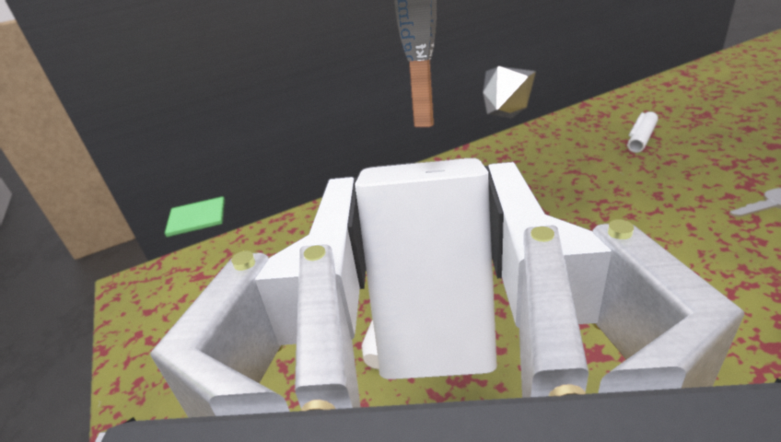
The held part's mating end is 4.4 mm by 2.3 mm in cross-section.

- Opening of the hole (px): (435, 171)
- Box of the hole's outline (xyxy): [425, 169, 445, 173]
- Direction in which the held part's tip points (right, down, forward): [0.09, 0.92, 0.39]
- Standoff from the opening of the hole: 12 mm
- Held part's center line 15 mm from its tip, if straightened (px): (418, 60)
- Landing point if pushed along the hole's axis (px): (428, 174)
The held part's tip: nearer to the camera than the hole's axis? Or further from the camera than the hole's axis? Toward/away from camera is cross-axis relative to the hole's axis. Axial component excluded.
Nearer
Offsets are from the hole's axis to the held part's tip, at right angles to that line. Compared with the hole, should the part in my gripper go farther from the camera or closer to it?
It should go farther from the camera.
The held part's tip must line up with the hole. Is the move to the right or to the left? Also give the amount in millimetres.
2 mm right
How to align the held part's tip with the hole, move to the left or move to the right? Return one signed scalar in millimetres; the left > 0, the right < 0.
-2
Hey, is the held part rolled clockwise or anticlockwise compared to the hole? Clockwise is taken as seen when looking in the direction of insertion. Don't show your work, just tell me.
Clockwise
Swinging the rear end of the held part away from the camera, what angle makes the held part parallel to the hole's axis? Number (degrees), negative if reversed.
5.7
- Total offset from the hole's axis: 4 mm
